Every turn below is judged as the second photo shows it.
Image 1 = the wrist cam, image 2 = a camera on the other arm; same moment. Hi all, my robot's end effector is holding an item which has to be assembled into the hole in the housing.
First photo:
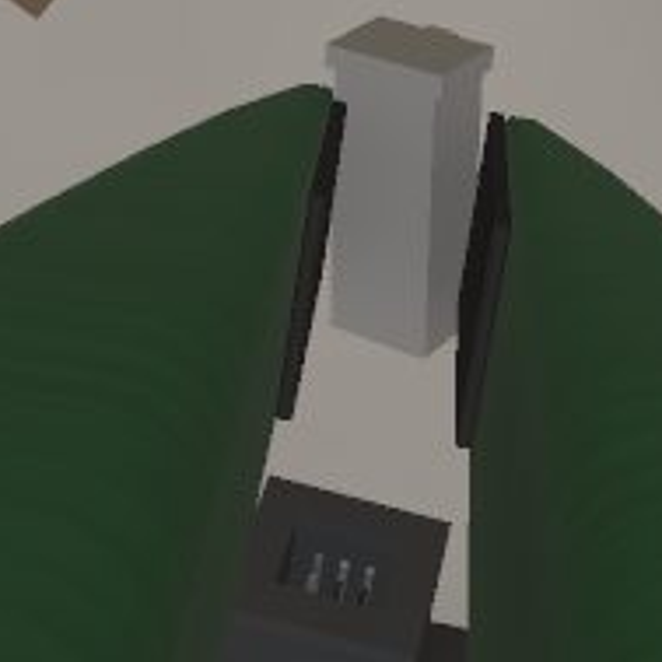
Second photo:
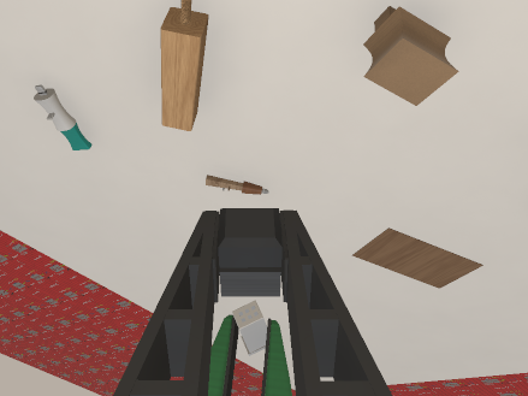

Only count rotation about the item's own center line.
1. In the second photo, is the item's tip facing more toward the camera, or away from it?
Toward

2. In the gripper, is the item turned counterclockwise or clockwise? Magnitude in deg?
Counterclockwise, 30 degrees
